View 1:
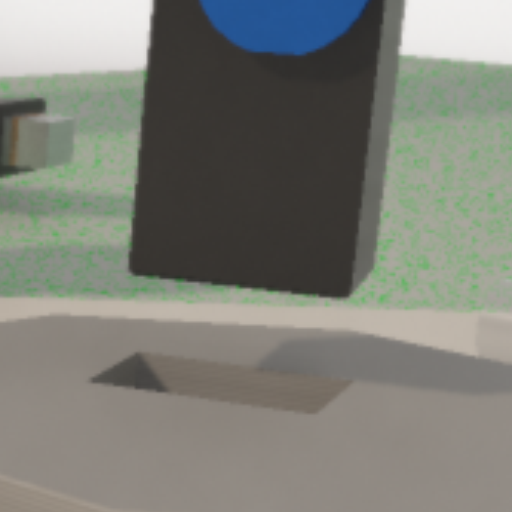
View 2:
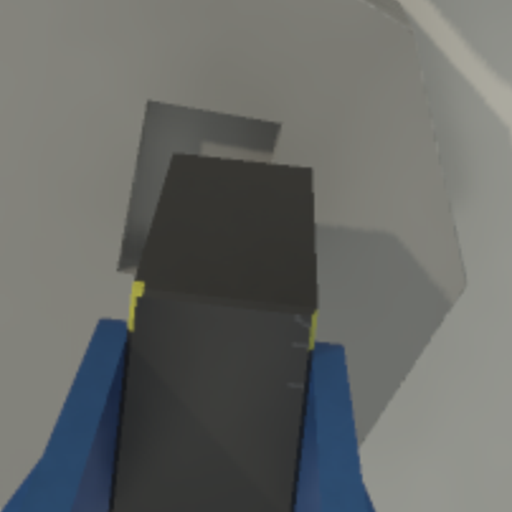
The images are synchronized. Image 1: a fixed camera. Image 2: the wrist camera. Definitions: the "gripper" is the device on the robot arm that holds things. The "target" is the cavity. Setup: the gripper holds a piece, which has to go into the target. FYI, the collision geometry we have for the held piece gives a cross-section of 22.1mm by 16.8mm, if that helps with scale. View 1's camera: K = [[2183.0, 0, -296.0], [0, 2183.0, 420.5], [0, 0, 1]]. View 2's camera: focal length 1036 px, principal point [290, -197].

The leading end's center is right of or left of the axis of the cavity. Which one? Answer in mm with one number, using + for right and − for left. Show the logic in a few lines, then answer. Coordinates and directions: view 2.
Leading end at [233, 248], cavity at [199, 197]
Gap along the axis ≈ 10.5 mm
Pushed straight in, it lands at [236, 210]
Its miss has a component of 38.9 px right
Scale that way ≈ 7.67 px/mm
Offset = 38.9 / 7.67 = 5.1 mm
So: +5.1
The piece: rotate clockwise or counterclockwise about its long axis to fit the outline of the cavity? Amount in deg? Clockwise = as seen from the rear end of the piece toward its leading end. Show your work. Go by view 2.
Across its leading end, its midline runs from [168, 240] to [298, 255]
Matched to the cavity, that would run from [168, 236] to [297, 259]
So it's rolled about 4° counterclockwise
So: clockwise, 4 degrees
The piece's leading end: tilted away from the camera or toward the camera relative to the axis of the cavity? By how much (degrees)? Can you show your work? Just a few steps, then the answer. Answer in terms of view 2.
If it were straight, the piece would be seen about 26° from end-on
It's seen about 26° from end-on
Its rear end leans 26 - 26 = 0°
So: 0 degrees
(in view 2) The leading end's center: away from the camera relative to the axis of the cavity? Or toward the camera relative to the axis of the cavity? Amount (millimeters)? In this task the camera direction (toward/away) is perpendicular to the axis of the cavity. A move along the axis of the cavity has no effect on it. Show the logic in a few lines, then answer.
View 2: leading end at [233, 248], cavity at [199, 197]
View 1: leading end at [252, 274], cavity at [221, 381]
Let g be the gap along the axis, d the offset away from view 2's camera, and s the offset to the right in view 2
s ≈ 5.1 mm
In view 2 it looks 4.9 mm out along the axis: 0.4 g + 0.92 d - 0.04 s = 4.9
In view 1 it looks 11.2 mm out along the axis: 0.98 g - 0.04 d + 0.21 s = 11.2
Solving: g = 10.4 mm, d = 1.0 mm
So: away, 1.0 mm
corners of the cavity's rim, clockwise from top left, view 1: [85, 381], [138, 351], [354, 381], [315, 414]
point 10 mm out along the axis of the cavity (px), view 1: [231, 285]
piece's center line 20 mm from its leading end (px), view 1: [272, 79]
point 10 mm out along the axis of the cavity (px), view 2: [192, 232]
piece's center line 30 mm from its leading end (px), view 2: [213, 404]
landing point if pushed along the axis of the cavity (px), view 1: [242, 373]
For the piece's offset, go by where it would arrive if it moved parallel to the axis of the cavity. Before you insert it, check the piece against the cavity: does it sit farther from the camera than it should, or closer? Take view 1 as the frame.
Farther
